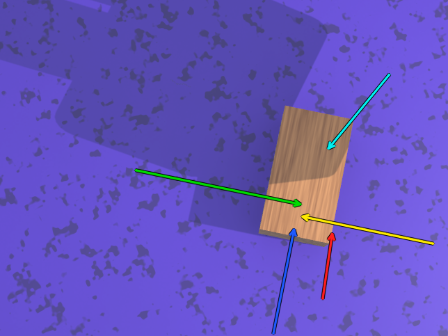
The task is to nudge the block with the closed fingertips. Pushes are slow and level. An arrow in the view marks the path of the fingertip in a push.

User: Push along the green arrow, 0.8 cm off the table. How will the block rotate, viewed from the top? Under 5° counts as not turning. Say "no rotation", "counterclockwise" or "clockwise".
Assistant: counterclockwise
